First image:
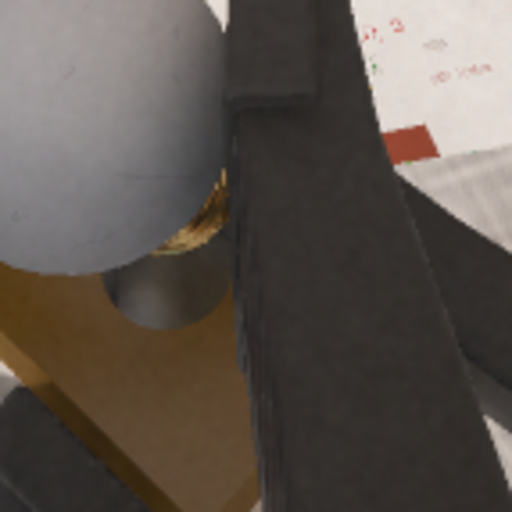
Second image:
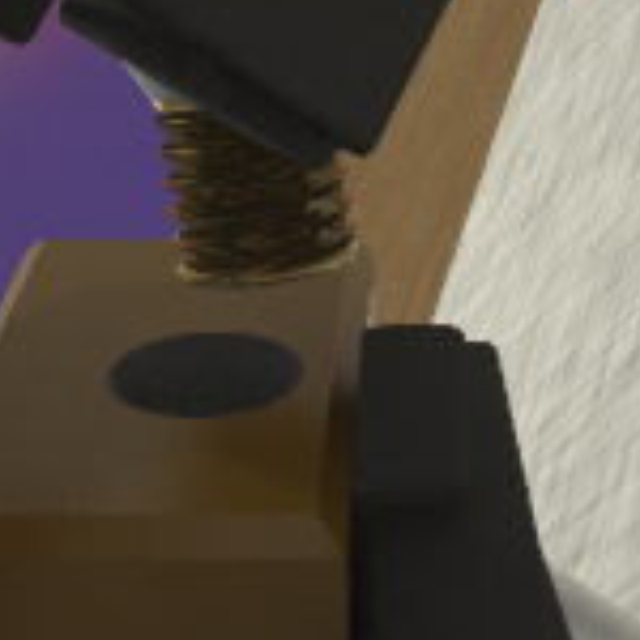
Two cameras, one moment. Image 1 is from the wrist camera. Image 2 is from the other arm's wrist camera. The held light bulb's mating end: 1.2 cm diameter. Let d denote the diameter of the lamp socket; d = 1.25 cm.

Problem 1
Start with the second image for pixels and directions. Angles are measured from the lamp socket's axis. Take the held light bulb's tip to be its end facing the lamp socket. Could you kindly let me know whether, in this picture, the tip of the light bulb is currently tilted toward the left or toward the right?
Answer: The tip is tilted toward the right.
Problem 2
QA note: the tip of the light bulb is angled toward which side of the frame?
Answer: Right
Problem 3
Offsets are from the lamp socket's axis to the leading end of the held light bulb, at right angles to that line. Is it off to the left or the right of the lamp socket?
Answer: right
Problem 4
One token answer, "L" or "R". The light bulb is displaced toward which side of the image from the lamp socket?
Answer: R
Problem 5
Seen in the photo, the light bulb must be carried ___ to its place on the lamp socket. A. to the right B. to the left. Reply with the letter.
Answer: B
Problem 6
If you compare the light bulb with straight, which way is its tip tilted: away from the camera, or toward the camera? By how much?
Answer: Toward the camera, 9 degrees
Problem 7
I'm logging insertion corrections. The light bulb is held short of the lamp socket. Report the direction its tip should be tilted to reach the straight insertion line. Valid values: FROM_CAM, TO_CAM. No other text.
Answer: FROM_CAM
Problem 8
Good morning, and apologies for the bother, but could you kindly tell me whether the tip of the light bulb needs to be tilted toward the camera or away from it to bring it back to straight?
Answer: Away
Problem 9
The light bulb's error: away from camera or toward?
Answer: Away from the camera.
